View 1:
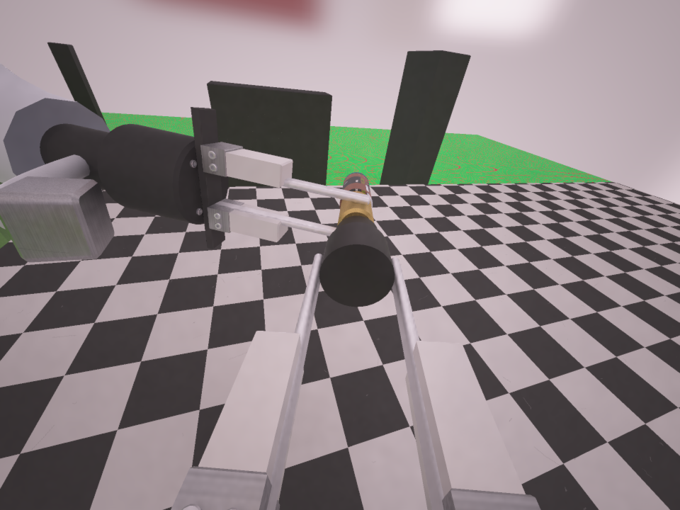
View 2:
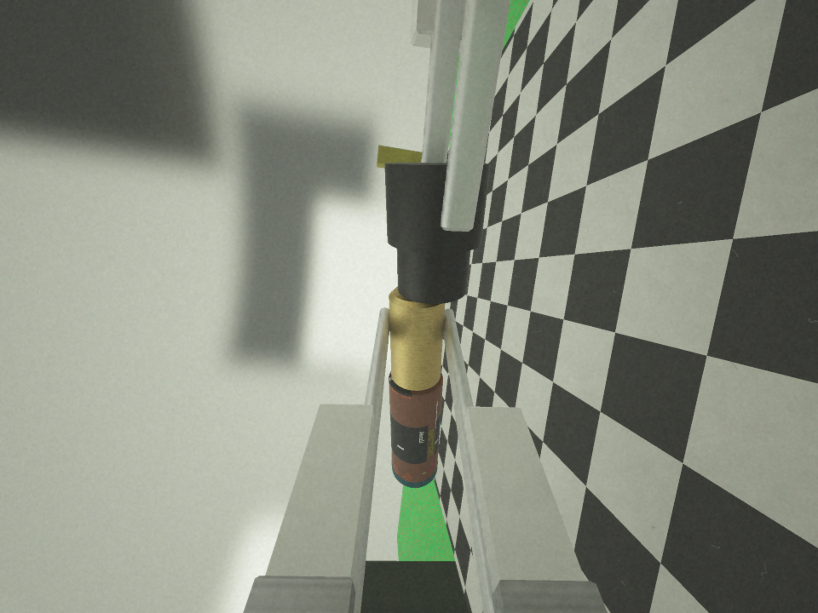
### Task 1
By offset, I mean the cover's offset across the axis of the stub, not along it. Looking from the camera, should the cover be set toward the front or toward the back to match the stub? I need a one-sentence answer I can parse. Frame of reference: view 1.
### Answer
It should be set toward the front.
